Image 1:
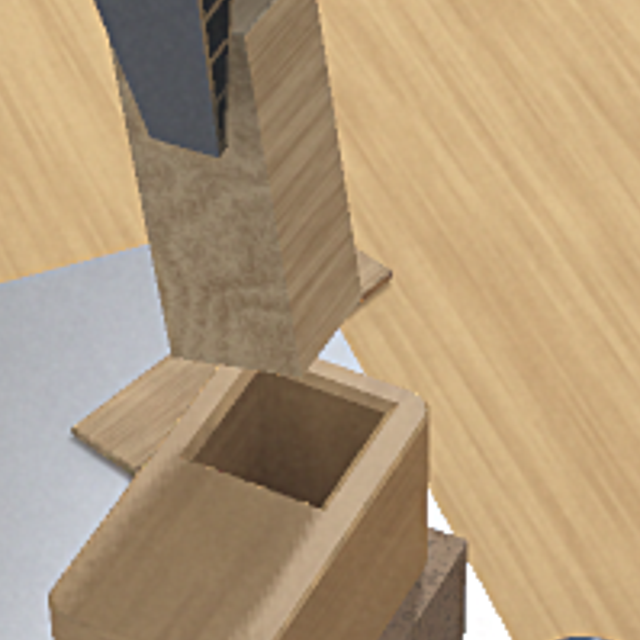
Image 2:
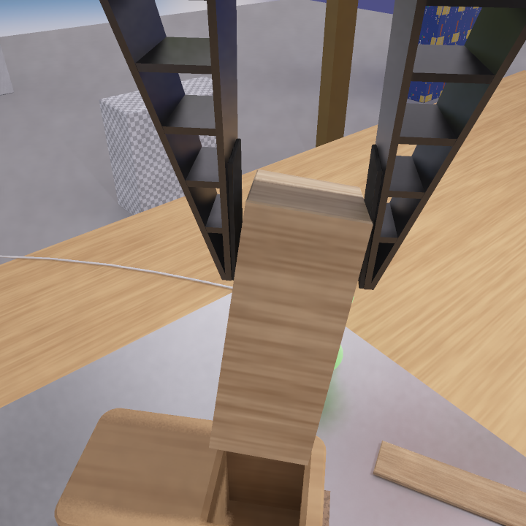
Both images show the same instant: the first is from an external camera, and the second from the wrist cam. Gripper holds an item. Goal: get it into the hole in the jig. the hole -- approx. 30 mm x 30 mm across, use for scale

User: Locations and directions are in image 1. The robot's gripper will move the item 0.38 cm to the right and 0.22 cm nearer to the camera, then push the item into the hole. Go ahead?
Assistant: Not yet. Tilt the item's top 6.8° to the right and 11.7° nearer to the camera, pivoting on its leading end. Twist it 3.2° clockwise, as seen from its top. Then make that move, and guide it straight in.
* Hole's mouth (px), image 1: (289, 430)
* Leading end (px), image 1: (268, 328)
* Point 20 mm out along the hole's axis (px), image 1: (287, 362)
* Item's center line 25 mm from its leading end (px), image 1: (249, 223)
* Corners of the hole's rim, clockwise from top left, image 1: (259, 361), (386, 406), (320, 501), (191, 453)
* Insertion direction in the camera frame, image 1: [0.00, 0.66, 0.75]
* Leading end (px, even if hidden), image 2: (262, 422)
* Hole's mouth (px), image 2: (259, 482)
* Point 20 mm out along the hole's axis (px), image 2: (259, 448)
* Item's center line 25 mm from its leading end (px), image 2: (275, 358)
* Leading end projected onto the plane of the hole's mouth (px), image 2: (261, 470)
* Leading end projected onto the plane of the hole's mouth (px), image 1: (271, 422)
